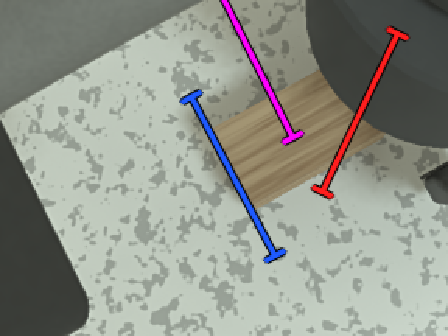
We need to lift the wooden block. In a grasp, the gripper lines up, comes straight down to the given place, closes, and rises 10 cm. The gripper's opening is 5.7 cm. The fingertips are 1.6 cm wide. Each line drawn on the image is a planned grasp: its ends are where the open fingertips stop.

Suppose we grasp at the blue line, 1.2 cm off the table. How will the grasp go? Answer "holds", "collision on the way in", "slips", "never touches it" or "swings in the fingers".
holds
